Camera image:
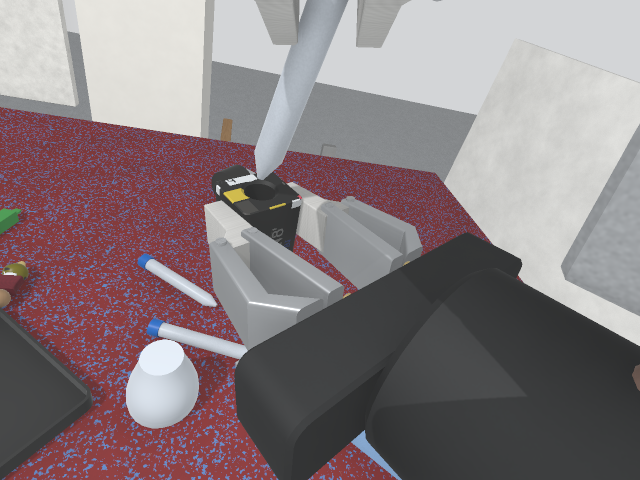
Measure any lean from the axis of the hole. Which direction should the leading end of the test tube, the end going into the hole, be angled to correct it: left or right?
right

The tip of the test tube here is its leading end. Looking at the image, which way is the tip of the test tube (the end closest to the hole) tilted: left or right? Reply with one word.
left

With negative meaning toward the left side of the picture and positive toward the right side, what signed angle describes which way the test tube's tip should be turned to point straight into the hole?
+14°

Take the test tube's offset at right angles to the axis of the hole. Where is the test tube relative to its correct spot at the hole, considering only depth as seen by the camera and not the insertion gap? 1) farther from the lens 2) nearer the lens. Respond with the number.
2

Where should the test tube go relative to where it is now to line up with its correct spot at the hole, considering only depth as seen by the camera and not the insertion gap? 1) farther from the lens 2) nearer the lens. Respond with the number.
1

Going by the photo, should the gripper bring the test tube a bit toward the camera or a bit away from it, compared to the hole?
A bit away from the camera, 4.0 mm.
